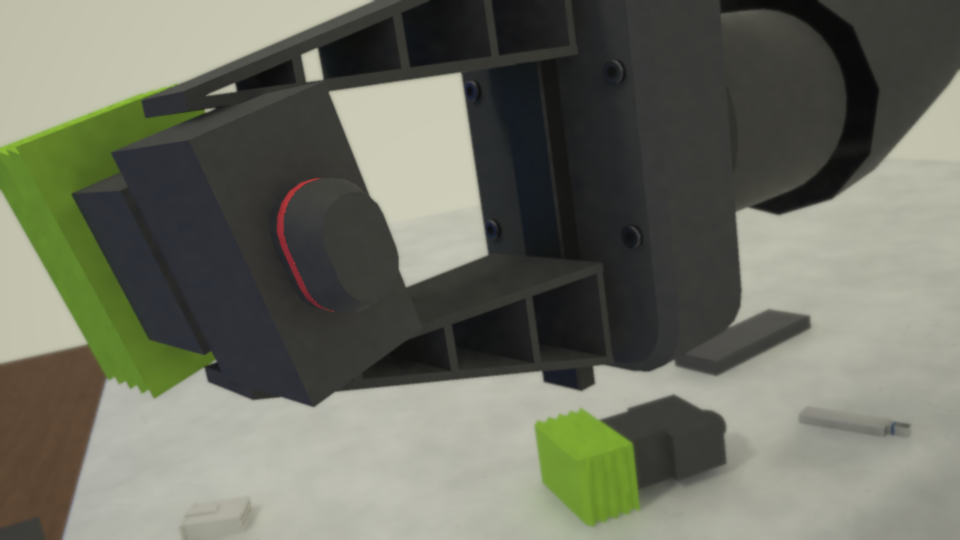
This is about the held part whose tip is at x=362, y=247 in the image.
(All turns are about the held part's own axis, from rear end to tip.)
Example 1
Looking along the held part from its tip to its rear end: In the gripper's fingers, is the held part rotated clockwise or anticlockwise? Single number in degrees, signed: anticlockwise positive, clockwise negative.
13
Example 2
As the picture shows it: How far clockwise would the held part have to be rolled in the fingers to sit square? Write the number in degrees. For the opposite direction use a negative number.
13
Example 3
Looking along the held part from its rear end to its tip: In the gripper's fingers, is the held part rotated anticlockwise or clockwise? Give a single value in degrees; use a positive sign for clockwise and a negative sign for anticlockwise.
13
